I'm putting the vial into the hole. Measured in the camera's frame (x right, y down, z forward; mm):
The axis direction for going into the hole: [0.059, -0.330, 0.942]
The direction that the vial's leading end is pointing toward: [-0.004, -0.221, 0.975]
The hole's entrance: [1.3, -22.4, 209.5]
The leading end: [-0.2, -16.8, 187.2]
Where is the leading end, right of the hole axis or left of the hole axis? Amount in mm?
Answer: left, 0.2 mm
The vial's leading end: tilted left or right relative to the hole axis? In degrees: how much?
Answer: left, 4 degrees
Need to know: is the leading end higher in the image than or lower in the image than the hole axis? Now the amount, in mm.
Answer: higher, 2.1 mm
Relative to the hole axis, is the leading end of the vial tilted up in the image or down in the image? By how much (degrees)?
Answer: down, 7 degrees
